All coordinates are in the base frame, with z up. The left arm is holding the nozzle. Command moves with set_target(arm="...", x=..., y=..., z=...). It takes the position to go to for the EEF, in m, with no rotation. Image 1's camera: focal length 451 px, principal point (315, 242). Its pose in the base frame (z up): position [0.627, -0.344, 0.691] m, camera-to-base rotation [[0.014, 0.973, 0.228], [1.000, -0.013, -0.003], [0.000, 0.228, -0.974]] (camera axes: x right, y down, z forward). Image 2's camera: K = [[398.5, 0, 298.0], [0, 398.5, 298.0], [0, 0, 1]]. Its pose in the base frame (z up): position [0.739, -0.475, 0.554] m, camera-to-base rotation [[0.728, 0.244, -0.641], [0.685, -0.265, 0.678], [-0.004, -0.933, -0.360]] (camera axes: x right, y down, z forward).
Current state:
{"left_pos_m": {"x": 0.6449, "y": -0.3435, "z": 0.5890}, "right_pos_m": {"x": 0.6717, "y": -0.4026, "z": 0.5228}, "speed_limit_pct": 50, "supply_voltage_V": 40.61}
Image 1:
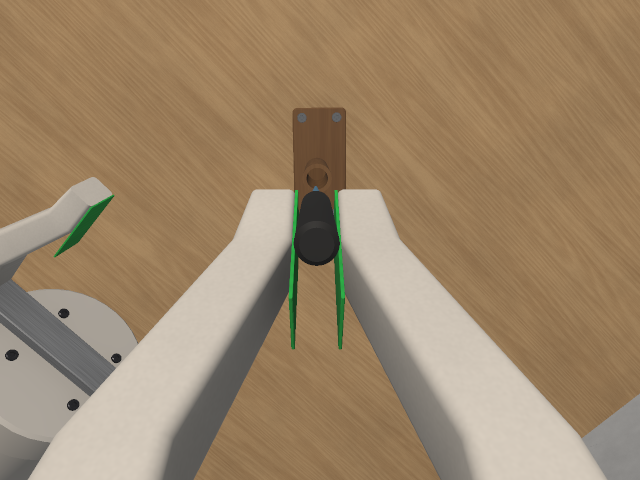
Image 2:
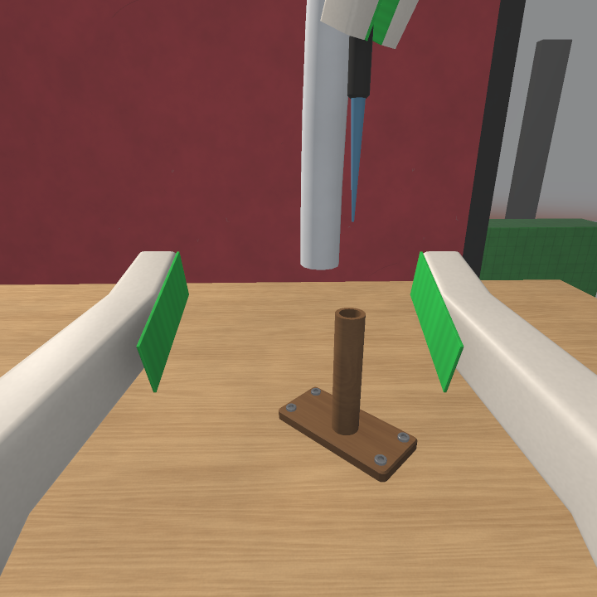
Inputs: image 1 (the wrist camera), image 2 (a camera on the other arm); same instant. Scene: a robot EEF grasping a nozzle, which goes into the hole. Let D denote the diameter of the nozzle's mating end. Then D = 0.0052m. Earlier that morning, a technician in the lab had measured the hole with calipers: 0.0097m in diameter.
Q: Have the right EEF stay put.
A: set_target(arm="right", x=0.6717, y=-0.4026, z=0.5228)
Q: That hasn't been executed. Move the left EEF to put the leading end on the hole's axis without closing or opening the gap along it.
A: set_target(arm="left", x=0.6453, y=-0.3428, z=0.5890)
